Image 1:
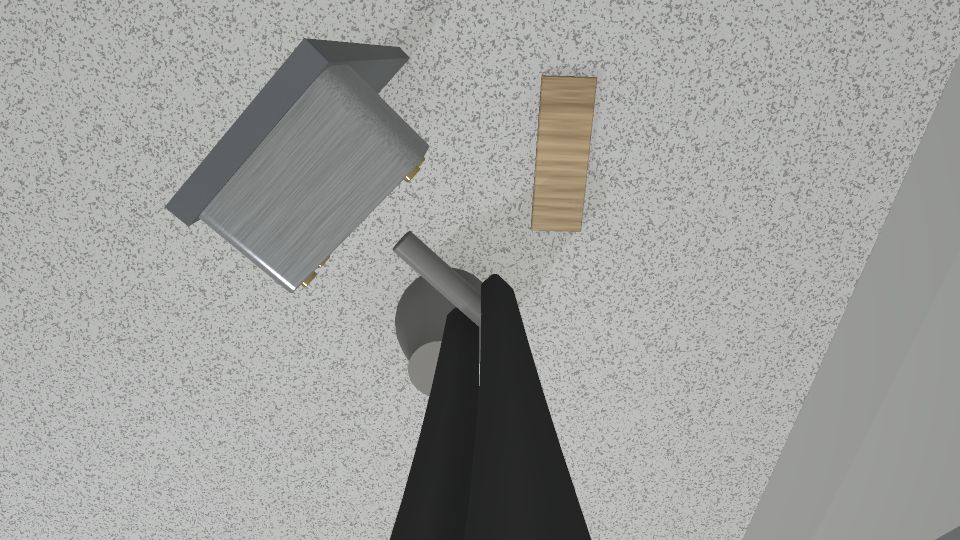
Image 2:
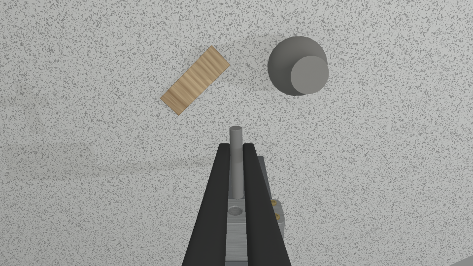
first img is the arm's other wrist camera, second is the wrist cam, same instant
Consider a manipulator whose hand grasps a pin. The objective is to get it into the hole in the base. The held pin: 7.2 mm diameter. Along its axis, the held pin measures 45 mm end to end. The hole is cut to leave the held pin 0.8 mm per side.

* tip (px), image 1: (400, 240)
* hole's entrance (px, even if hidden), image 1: (373, 206)
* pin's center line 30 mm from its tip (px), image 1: (480, 311)
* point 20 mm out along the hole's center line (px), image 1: (428, 257)
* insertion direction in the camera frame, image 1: [-0.70, -0.66, -0.26]
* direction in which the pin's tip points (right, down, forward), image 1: [-0.72, -0.66, -0.23]
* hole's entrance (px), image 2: (235, 210)
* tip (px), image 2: (237, 195)
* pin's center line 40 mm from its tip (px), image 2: (236, 136)
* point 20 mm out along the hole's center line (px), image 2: (235, 183)
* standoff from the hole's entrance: 11 mm
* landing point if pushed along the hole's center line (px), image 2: (237, 211)
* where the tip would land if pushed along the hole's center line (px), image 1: (369, 211)

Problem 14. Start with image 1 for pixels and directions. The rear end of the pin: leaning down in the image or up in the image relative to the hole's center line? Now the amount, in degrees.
up, 1 deg
